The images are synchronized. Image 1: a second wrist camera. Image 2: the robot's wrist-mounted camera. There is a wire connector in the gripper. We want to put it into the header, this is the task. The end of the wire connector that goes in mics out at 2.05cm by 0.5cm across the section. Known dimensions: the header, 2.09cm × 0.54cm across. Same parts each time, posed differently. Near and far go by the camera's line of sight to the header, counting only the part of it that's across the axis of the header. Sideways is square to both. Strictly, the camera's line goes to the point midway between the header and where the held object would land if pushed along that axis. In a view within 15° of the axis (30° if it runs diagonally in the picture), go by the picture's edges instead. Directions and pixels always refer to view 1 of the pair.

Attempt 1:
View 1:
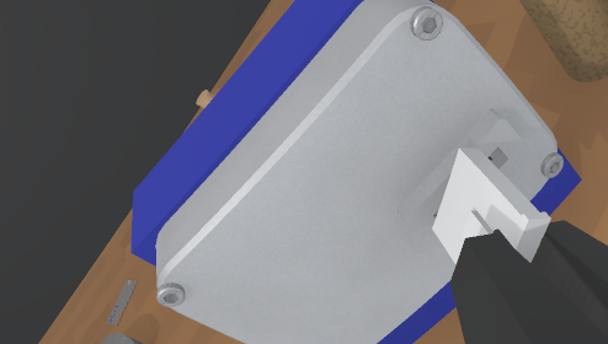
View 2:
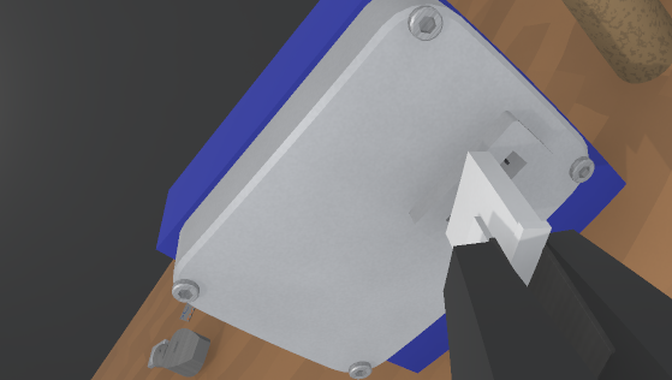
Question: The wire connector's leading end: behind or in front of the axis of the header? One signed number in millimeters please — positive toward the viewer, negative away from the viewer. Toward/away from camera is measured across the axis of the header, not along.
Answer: 4

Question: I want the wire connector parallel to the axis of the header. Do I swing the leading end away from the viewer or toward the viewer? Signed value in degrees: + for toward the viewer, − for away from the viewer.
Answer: 1.8

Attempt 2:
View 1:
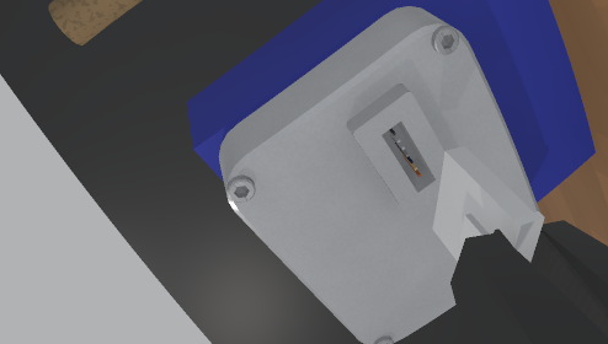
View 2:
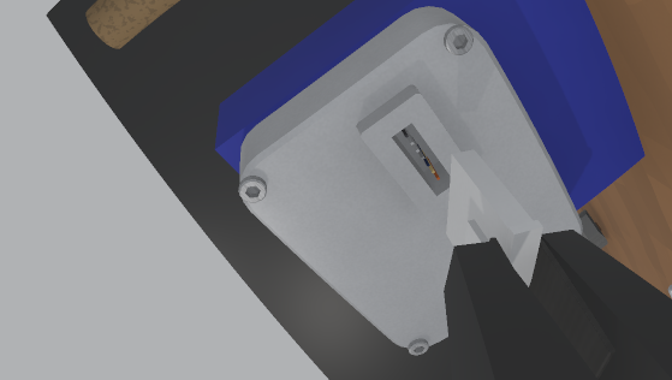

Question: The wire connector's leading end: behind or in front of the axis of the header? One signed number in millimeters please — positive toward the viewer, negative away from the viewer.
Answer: -4

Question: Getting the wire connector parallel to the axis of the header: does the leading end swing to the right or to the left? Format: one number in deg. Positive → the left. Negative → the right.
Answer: -2.4

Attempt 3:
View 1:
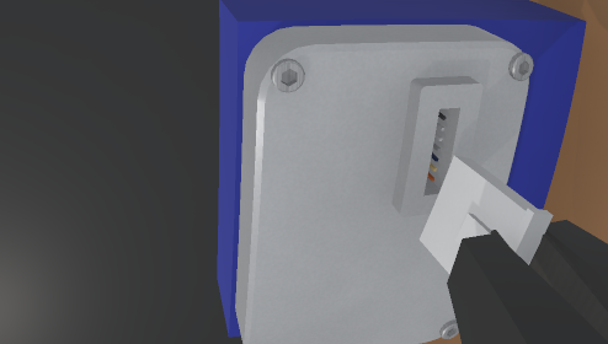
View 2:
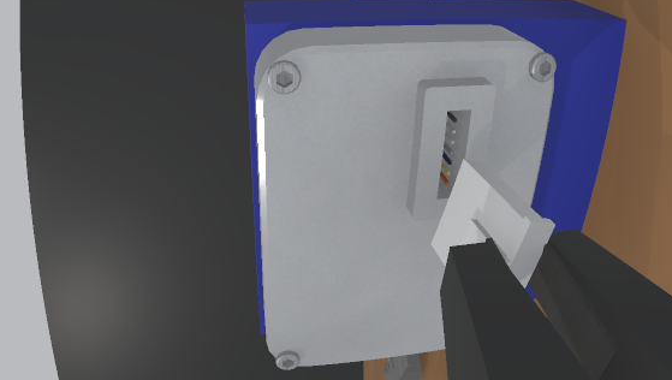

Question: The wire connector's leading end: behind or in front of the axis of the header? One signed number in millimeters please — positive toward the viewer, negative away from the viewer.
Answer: -6

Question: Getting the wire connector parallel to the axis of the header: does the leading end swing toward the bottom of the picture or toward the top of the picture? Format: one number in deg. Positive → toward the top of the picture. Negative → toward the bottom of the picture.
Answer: 3.7

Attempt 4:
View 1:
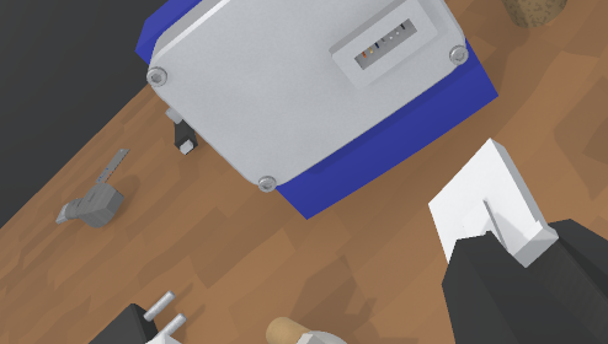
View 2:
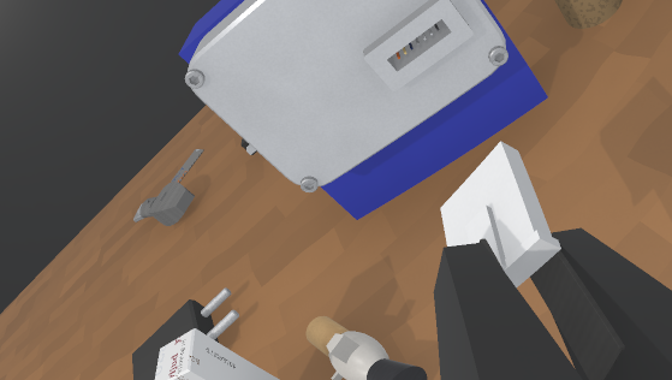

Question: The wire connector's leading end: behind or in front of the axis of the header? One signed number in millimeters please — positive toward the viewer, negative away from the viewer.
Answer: -4

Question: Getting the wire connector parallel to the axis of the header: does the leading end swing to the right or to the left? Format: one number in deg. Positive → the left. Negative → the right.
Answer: 2.0

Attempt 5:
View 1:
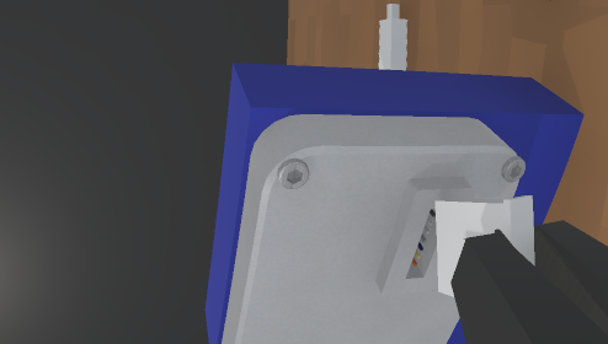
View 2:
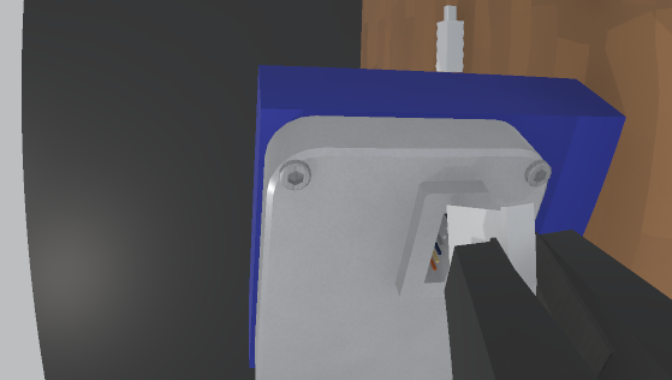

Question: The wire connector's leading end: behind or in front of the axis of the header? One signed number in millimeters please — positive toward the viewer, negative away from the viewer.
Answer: 3

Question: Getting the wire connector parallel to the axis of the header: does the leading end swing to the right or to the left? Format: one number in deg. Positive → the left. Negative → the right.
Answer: -21.1

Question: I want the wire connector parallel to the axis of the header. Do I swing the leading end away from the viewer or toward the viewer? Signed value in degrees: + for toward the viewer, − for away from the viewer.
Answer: 25.2
